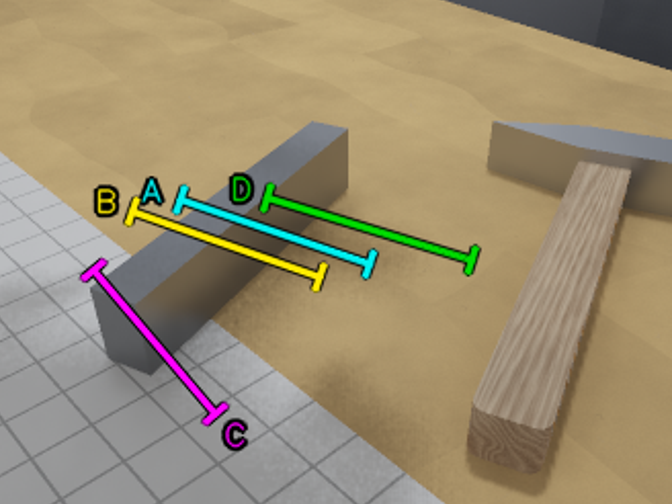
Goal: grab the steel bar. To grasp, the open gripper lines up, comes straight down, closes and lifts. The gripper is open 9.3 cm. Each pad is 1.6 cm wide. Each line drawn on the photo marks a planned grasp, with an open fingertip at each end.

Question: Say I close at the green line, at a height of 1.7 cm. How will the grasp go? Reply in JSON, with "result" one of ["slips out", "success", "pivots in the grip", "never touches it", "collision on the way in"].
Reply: {"result": "collision on the way in"}
